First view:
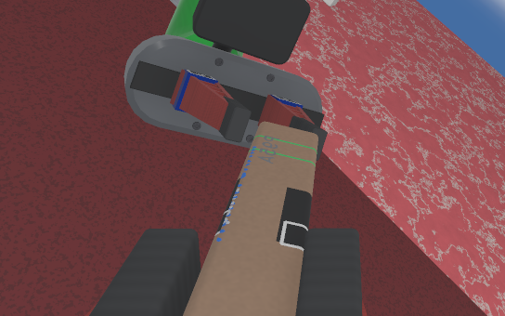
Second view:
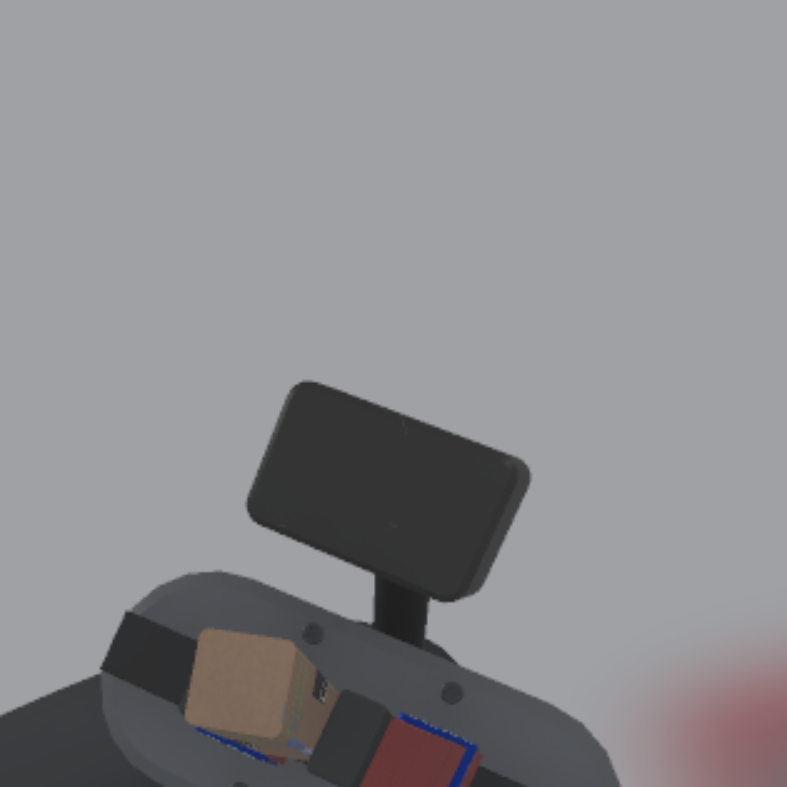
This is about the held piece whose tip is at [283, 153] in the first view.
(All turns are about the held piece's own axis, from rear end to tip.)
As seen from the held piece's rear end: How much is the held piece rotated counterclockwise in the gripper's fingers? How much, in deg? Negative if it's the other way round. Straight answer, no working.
-15
